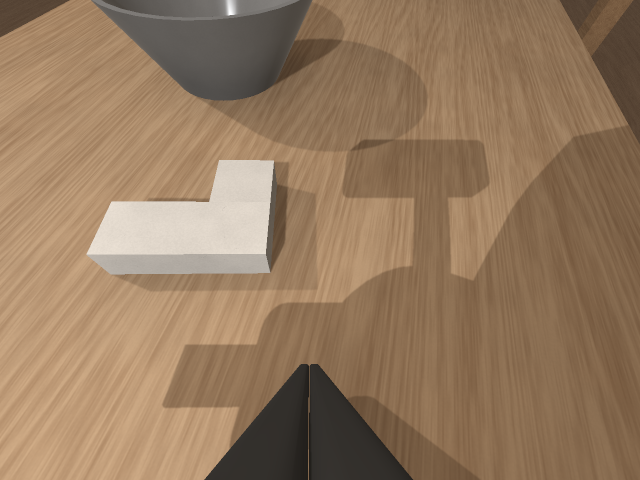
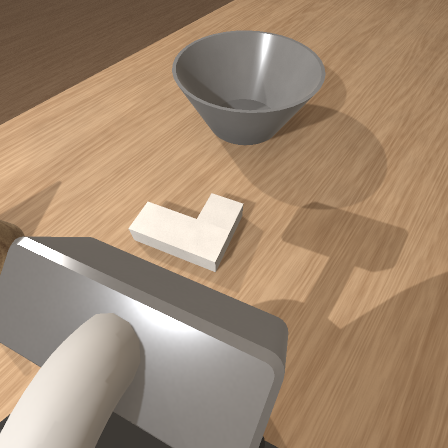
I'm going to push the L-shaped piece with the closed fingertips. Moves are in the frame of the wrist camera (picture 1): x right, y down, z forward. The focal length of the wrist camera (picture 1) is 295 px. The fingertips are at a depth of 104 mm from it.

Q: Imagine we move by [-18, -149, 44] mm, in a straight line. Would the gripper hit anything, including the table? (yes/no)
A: no
